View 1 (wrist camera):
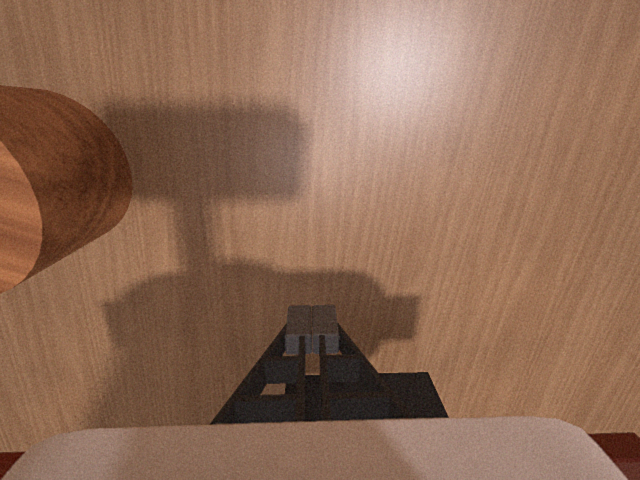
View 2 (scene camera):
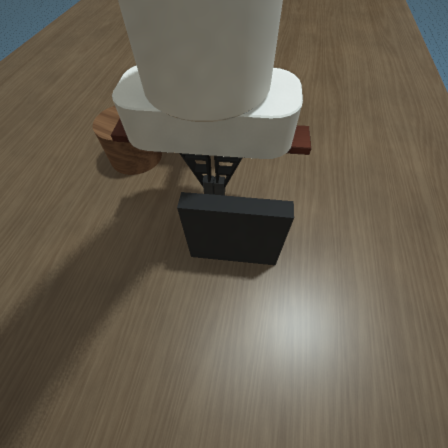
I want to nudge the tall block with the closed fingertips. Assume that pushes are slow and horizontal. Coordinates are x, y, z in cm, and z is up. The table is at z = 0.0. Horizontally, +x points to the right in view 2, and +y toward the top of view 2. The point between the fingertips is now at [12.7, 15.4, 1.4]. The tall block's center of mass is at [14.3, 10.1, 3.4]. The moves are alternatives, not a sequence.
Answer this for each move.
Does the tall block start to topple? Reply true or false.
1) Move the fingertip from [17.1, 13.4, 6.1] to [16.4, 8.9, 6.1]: true
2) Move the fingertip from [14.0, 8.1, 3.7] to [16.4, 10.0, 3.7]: true
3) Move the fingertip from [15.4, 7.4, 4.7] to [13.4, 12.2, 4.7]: true
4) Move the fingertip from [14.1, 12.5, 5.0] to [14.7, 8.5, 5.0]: true
